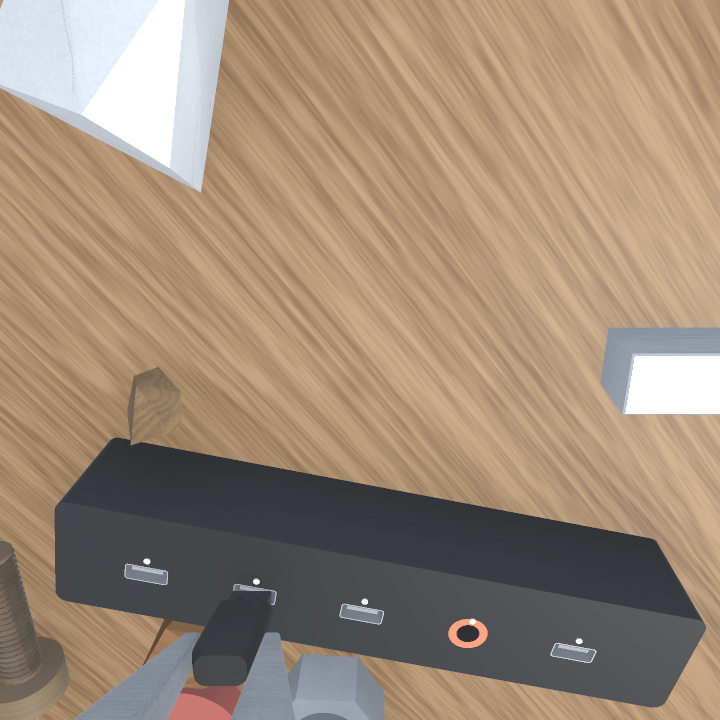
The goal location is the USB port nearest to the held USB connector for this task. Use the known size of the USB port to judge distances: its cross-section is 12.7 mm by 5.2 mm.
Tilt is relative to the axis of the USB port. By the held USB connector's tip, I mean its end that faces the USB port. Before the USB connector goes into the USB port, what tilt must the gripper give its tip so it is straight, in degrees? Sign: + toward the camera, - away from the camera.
+21.7°

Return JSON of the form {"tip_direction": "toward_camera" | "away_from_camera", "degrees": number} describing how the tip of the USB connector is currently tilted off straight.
{"tip_direction": "away_from_camera", "degrees": 21.7}

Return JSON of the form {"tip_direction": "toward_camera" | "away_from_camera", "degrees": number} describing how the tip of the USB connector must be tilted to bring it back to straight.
{"tip_direction": "toward_camera", "degrees": 21.7}

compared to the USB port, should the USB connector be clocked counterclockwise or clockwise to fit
clockwise
